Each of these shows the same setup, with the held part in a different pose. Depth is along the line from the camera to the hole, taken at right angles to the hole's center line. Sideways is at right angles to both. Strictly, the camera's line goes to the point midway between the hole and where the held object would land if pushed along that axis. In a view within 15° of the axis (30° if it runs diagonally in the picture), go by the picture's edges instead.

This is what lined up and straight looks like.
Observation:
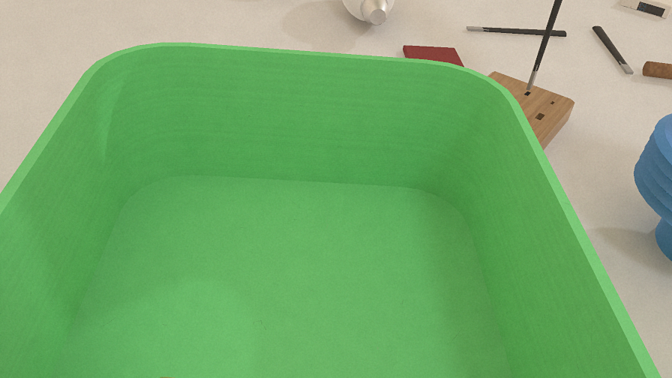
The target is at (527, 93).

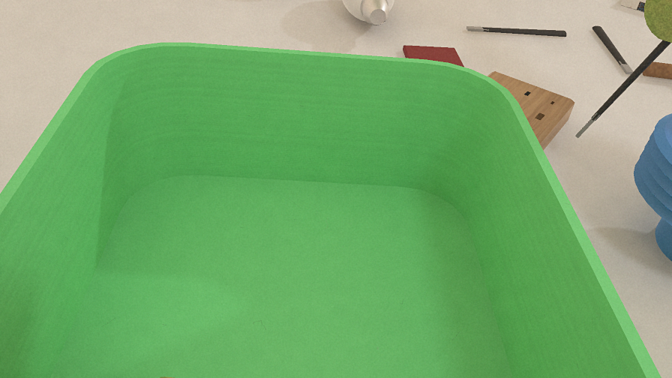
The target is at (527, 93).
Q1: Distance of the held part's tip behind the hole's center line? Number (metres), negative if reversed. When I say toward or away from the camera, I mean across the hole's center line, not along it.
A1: -0.025

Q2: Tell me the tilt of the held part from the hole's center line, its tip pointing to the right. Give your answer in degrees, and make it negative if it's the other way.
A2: -19

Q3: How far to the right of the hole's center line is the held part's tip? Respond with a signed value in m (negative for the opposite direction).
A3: +0.023

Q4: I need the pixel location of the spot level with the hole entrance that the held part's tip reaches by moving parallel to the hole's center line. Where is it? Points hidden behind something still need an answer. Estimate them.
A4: (576, 138)

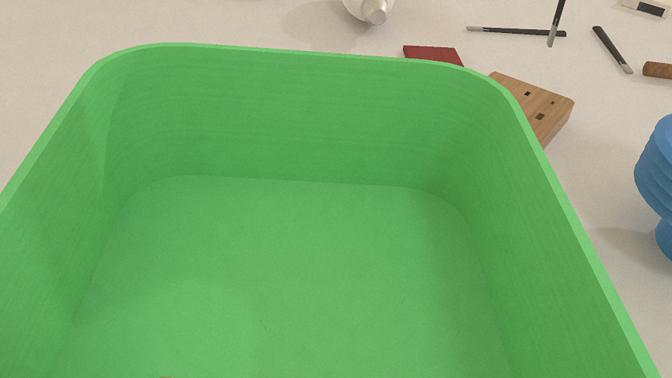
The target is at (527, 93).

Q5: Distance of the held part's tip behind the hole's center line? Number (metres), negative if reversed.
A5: -0.001

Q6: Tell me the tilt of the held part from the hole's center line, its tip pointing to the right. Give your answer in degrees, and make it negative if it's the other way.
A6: +2

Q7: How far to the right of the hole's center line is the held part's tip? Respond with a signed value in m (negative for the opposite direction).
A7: +0.002

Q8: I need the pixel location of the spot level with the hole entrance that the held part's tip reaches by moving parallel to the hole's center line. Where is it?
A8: (532, 95)

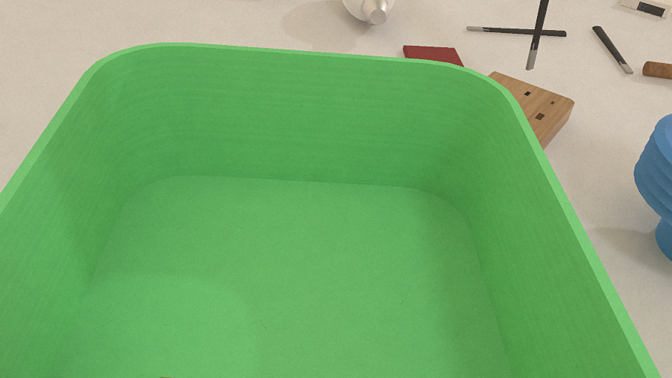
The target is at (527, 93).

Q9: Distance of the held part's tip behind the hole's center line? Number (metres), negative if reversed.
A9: +0.004

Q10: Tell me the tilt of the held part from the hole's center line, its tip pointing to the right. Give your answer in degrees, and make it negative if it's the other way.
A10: +5

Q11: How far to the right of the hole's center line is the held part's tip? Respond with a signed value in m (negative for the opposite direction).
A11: -0.002

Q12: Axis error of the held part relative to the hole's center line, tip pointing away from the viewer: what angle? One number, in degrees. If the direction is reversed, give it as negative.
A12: -3

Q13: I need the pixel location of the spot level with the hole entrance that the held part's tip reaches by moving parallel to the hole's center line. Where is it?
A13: (523, 87)

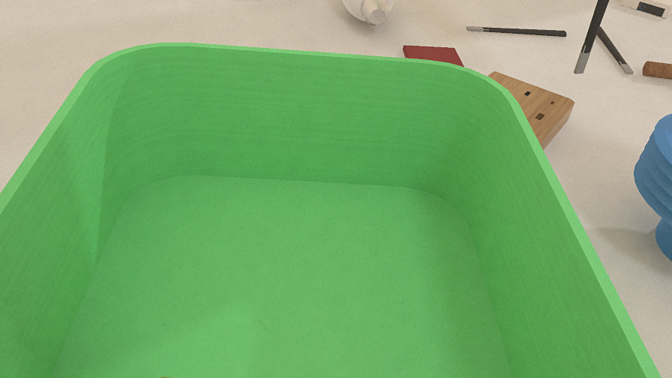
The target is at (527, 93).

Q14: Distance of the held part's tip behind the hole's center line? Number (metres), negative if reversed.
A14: -0.004

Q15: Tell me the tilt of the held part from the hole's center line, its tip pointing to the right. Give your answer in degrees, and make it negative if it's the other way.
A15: +2

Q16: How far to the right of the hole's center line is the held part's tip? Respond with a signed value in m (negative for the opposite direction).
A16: +0.016

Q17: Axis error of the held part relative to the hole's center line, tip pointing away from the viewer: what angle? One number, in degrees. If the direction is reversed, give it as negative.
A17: -1

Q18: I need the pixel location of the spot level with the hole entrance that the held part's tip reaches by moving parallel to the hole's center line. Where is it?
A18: (564, 109)

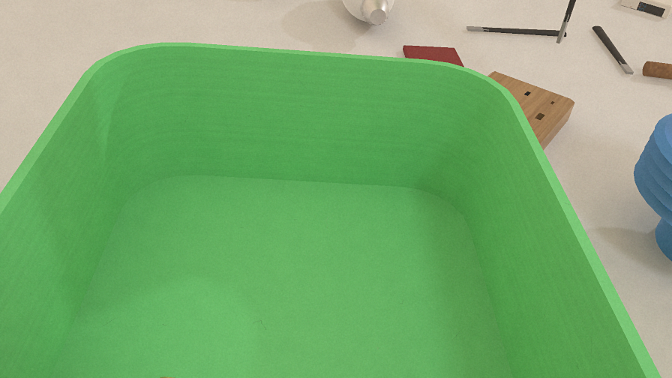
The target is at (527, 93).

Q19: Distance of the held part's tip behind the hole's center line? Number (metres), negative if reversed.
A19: +0.003

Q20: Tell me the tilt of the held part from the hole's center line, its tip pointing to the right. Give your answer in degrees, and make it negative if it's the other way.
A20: +1

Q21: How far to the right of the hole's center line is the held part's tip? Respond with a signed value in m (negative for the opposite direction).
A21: +0.005

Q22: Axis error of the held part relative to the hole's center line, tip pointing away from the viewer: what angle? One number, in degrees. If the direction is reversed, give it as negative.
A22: -1

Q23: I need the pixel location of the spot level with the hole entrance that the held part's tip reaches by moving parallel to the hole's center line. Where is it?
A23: (540, 93)
